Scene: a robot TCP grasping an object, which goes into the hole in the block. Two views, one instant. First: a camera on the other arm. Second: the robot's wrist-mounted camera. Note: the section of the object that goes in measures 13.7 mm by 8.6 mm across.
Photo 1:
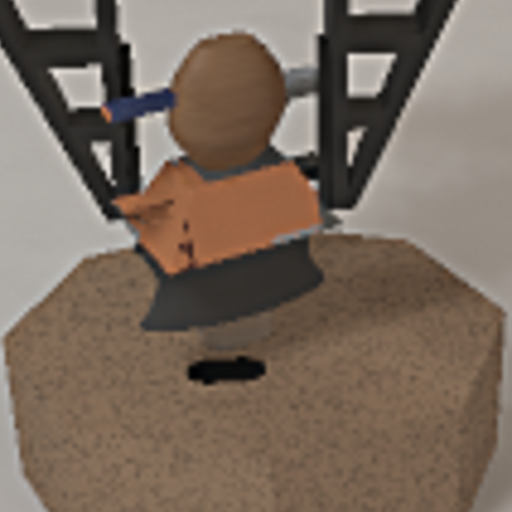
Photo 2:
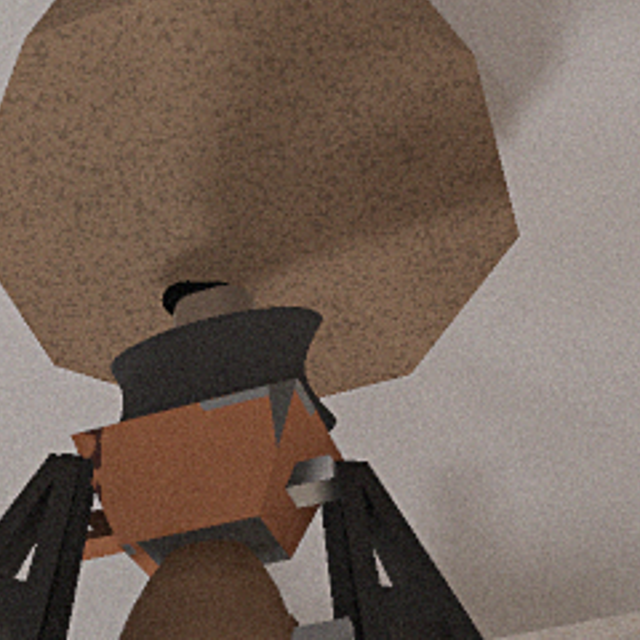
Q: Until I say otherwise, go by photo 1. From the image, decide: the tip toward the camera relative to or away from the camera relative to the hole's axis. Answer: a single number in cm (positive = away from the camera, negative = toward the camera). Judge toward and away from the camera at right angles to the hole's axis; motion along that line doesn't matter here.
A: 0.42
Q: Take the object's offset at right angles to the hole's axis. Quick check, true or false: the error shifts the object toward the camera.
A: False
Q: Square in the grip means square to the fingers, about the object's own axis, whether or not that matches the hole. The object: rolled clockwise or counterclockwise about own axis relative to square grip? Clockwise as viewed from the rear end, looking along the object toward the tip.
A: counterclockwise
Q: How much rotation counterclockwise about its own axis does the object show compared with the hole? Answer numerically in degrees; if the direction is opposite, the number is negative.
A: 24
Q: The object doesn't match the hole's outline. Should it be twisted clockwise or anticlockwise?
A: clockwise
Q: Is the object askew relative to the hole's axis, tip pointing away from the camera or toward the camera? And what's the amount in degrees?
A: away, 5°
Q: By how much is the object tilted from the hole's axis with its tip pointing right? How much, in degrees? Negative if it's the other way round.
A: 0
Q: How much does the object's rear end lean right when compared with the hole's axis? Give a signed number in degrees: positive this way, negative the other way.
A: 0
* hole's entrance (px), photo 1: (226, 370)
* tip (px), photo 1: (236, 333)
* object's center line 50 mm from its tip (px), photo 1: (224, 50)
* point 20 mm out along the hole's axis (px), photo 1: (220, 263)
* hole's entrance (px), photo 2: (202, 301)
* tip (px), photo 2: (215, 306)
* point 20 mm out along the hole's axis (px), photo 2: (195, 416)
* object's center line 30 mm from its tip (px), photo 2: (206, 530)
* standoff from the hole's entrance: 0.48 cm
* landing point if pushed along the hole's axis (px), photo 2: (215, 282)
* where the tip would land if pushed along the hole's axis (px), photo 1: (237, 357)
